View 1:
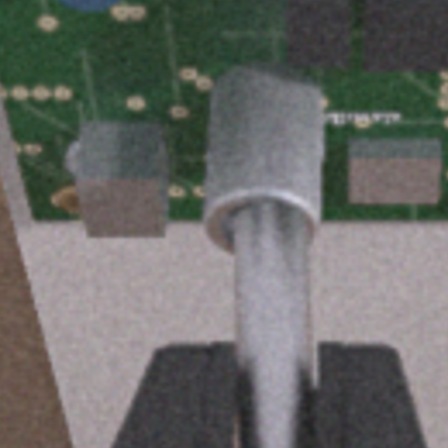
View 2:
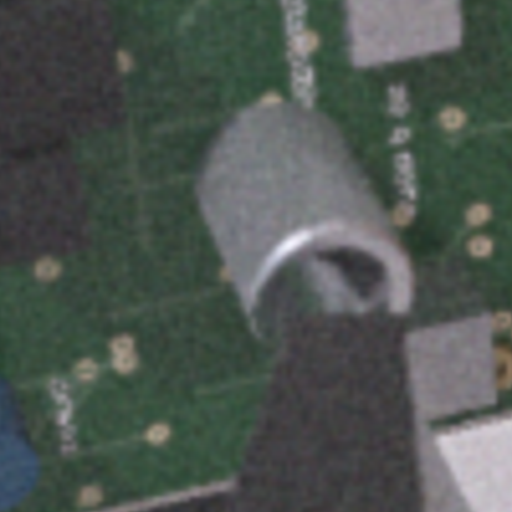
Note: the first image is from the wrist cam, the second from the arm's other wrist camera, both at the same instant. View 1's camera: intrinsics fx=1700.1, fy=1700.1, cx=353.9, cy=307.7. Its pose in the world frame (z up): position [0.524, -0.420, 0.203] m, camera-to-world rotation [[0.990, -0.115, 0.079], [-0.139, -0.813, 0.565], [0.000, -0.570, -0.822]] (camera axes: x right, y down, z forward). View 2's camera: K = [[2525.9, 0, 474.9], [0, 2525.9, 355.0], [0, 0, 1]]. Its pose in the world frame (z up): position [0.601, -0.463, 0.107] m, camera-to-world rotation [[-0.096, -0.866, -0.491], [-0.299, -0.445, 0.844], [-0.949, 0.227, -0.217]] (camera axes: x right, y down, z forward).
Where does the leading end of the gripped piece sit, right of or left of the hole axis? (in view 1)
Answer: right

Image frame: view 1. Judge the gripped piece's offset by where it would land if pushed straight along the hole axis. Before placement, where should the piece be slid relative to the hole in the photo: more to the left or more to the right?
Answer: It should be slid more to the left.

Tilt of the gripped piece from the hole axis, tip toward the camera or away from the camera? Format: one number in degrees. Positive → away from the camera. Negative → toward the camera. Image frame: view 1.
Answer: 0

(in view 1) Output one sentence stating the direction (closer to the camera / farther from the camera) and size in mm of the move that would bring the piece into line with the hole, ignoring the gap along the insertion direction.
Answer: Move it 2.3 mm farther from the camera.

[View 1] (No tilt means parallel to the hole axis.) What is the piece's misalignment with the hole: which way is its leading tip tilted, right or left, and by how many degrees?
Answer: Left, 3 degrees

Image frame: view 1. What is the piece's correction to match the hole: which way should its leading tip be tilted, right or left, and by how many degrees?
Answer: Right, 3 degrees
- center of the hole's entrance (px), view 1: (261, 228)
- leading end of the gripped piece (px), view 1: (270, 224)
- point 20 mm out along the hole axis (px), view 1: (254, 418)
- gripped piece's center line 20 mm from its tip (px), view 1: (276, 416)
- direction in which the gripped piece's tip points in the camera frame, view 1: [-0.05, -0.82, 0.57]
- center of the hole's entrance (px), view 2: (334, 298)
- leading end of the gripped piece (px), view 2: (303, 305)
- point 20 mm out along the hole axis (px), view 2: (429, 492)
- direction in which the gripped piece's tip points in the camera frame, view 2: [-0.30, -0.52, 0.80]
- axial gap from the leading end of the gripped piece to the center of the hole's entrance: 1.3 mm
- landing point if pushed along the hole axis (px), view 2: (297, 294)
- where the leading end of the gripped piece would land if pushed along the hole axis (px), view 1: (270, 213)
